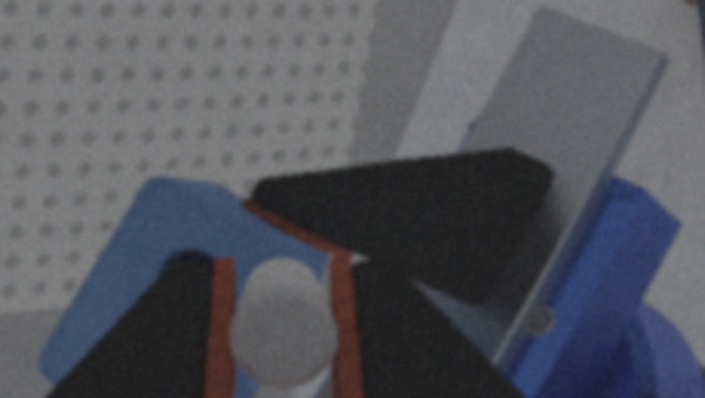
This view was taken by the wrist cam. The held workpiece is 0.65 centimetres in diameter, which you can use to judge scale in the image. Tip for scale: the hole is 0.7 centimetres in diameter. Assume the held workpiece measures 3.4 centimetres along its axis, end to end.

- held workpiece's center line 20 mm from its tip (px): [283, 316]
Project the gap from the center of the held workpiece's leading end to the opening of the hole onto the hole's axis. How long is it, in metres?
Hard to tell when looking along the axis: about 0.0150 to 0.0290 m. A look from the side would help.
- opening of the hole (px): [191, 282]
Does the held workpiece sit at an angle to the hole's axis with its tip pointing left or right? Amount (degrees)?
3 degrees left
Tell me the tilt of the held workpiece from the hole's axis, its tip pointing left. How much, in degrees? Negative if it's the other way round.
3
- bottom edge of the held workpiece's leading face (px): [282, 325]
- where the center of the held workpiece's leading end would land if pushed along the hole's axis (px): [292, 280]
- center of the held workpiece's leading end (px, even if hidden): [282, 294]
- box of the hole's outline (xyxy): [156, 249, 225, 316]
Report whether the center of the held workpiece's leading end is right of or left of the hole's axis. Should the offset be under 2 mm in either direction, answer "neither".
right
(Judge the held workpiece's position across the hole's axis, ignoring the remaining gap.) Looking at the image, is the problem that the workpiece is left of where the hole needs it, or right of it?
It's right of it.
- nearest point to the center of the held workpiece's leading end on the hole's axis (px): [165, 296]
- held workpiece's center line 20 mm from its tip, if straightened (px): [268, 315]
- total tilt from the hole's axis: 3 degrees
